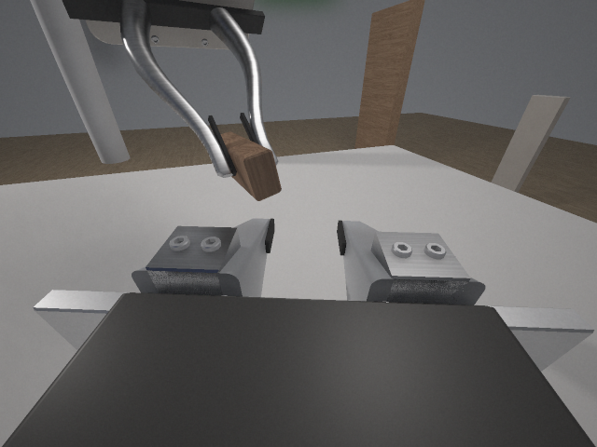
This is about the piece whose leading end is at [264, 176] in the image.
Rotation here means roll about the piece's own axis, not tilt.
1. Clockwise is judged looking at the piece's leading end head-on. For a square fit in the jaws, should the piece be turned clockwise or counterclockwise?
Clockwise
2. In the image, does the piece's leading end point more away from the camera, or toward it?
Toward
